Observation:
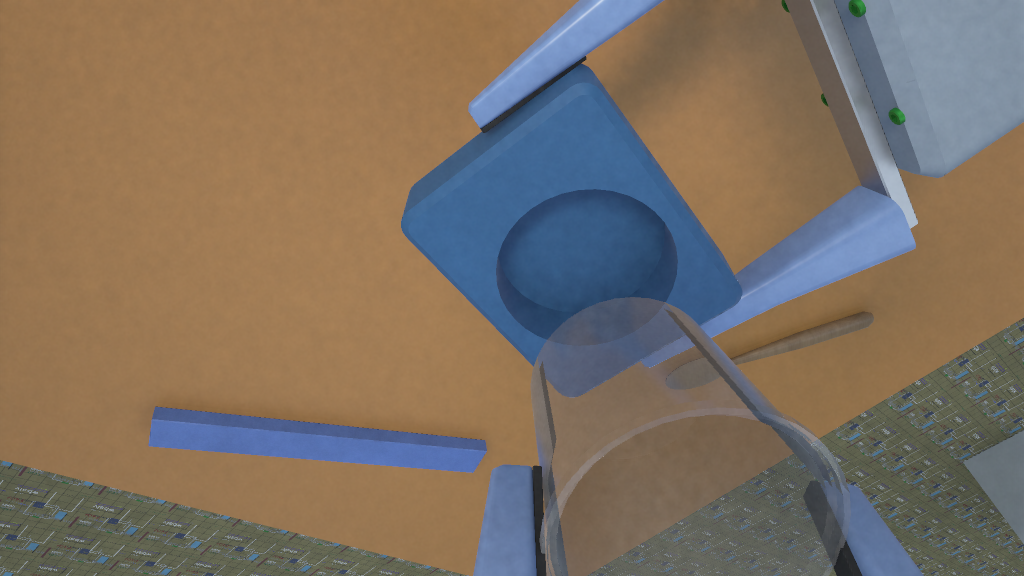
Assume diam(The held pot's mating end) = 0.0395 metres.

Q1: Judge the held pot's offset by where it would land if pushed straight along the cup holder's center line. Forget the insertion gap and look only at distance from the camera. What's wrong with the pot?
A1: Too close to the camera.
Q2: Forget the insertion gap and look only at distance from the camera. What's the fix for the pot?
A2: Move it away from the camera.
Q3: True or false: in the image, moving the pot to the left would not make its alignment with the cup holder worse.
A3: True
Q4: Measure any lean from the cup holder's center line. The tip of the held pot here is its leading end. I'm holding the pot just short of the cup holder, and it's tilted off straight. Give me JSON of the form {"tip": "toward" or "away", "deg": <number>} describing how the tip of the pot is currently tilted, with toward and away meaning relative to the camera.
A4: {"tip": "away", "deg": 8}
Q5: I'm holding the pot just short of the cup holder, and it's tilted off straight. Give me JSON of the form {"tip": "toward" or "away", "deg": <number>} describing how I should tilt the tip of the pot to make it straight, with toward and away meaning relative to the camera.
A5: {"tip": "toward", "deg": 8}
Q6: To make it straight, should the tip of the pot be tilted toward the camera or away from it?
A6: The tip should be tilted 8° toward the camera.
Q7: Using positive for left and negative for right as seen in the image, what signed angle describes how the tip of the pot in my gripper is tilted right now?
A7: 6°
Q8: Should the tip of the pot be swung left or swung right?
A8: It should be swung right.
